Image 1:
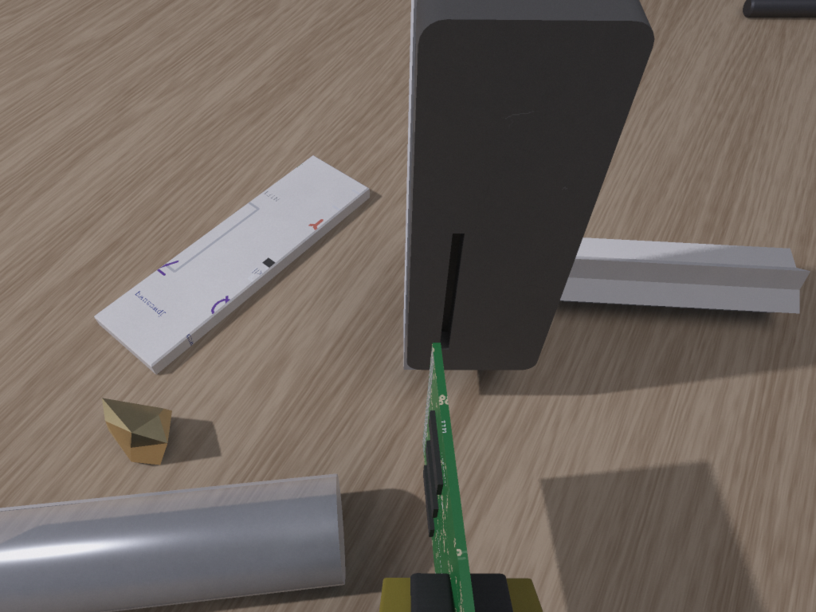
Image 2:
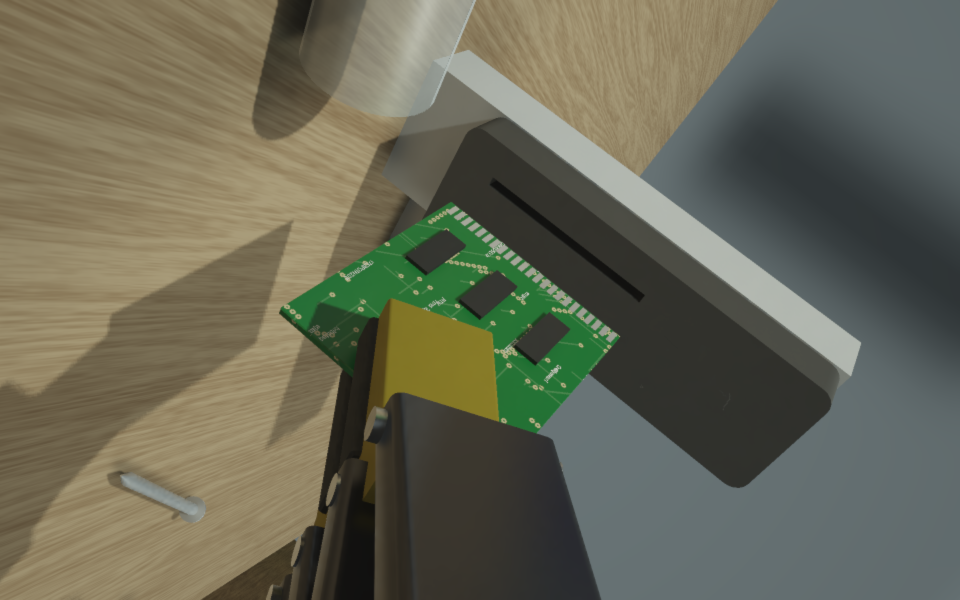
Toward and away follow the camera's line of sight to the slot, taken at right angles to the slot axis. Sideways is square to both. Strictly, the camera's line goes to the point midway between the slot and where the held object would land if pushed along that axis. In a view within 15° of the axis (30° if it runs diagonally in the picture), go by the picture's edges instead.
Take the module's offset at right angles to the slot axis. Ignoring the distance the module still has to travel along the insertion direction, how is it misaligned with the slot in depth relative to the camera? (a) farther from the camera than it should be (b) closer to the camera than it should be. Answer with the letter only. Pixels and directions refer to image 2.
b
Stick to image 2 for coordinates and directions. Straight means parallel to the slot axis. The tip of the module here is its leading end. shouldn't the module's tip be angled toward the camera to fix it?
no
